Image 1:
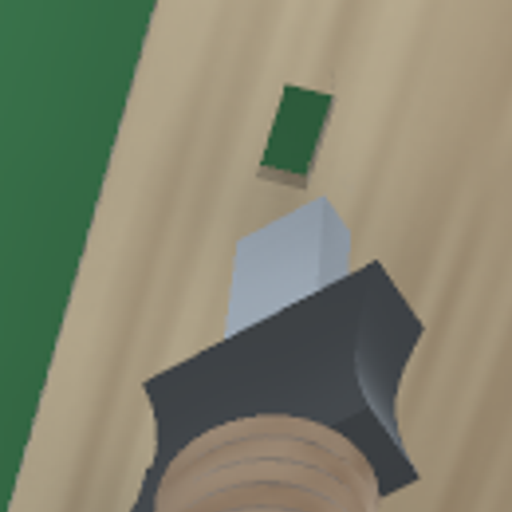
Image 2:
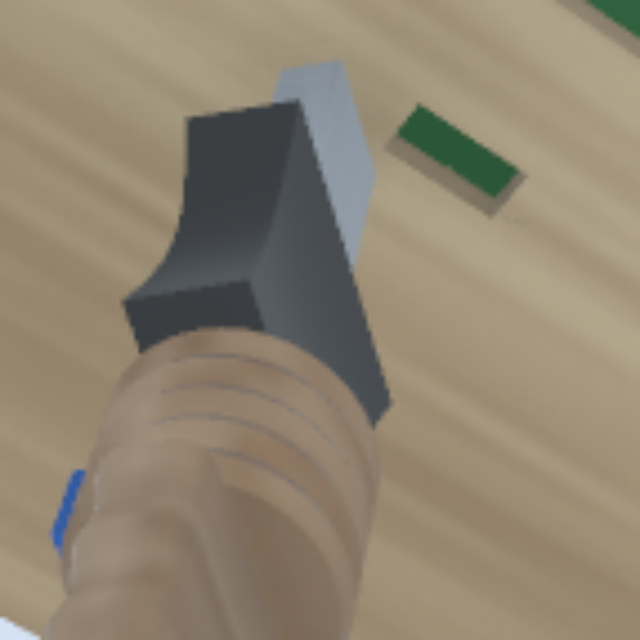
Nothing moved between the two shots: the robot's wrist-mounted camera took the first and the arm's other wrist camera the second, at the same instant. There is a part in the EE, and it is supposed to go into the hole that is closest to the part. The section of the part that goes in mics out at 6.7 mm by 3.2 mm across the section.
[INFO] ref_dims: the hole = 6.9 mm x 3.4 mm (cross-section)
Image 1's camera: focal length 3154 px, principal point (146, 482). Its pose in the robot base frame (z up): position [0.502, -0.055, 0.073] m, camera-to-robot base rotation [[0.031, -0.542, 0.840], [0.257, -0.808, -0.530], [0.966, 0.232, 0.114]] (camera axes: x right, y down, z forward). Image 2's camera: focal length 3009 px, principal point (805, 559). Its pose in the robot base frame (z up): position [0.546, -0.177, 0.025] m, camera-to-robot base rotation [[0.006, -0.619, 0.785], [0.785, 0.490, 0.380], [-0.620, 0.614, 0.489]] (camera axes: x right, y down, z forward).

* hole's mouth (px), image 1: (296, 137)
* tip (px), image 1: (294, 235)
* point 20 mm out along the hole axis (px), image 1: (299, 291)
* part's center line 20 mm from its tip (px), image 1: (277, 396)
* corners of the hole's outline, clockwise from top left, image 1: (285, 83), (337, 96), (306, 190), (255, 177)
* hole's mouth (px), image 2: (455, 162)
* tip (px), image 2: (329, 119)
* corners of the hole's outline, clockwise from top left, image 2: (419, 103), (528, 175), (491, 218), (382, 148)
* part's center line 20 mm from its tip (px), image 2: (278, 316)
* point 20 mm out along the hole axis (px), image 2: (414, 379)
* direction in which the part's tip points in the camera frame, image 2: [-0.01, -0.58, 0.82]
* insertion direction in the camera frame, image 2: [0.01, -0.62, 0.79]
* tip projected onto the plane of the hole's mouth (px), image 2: (330, 116)
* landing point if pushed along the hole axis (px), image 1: (294, 232)
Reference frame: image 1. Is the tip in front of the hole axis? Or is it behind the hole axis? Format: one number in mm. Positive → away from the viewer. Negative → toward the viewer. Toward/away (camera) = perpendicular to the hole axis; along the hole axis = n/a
7
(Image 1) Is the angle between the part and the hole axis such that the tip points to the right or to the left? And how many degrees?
3 deg right
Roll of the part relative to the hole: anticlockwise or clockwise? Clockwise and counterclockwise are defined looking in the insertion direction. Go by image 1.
clockwise
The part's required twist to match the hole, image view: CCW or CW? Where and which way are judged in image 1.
CCW
